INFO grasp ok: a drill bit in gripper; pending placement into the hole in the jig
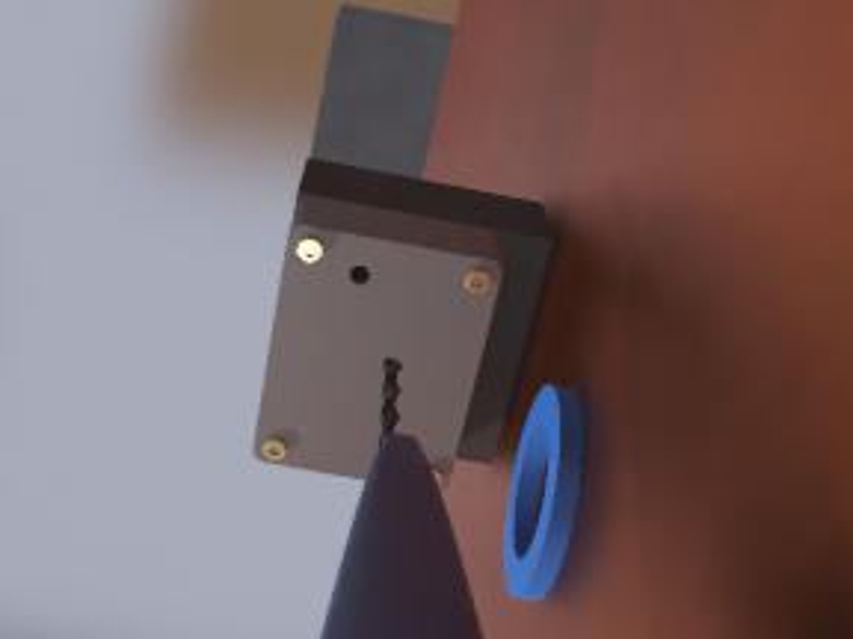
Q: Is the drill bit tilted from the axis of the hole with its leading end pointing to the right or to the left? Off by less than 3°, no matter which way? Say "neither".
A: neither

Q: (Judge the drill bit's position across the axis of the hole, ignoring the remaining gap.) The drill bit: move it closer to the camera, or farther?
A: Closer

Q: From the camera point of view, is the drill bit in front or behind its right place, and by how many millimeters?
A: Behind, 1.1 mm

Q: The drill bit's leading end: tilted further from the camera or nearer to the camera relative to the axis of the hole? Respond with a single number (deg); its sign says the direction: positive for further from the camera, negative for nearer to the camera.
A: -1
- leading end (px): [393, 362]
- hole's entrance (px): [360, 275]
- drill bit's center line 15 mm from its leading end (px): [391, 402]
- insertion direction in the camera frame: [0.00, -0.38, 0.93]
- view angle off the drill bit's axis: 30°
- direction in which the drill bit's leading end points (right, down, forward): [0.00, -0.40, 0.92]
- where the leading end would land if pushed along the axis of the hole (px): [397, 282]
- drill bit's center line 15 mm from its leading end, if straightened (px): [391, 400]
